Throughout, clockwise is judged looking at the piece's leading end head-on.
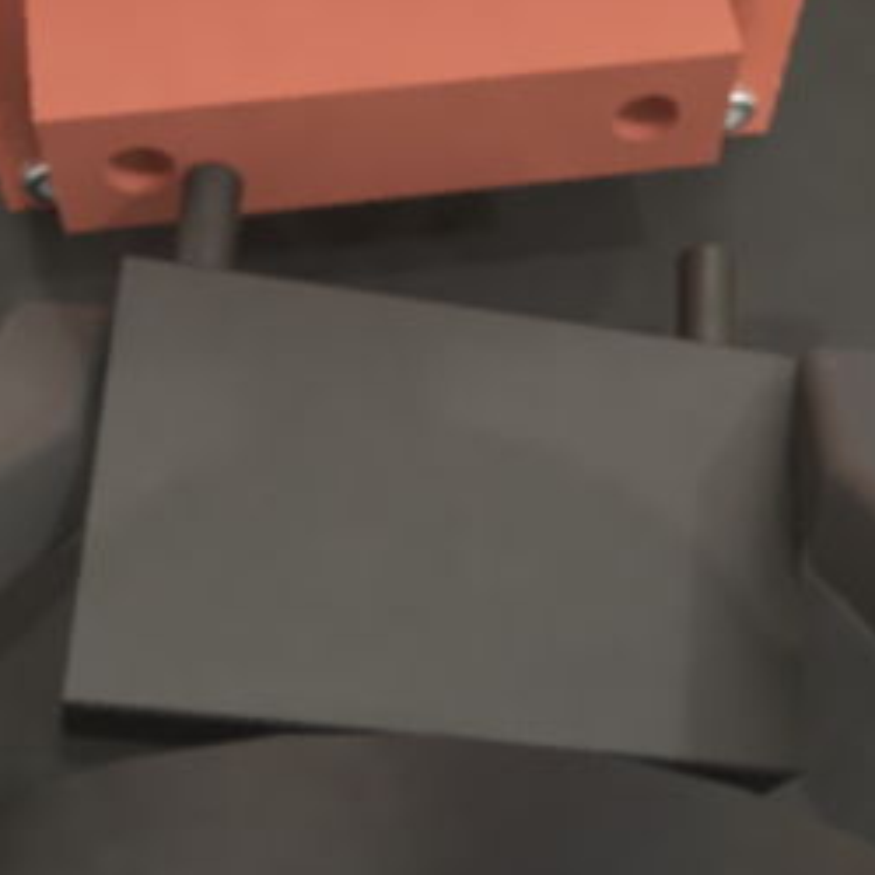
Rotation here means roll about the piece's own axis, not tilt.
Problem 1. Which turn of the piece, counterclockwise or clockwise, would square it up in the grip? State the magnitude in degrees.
Clockwise, 11°
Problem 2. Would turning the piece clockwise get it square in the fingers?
Yes
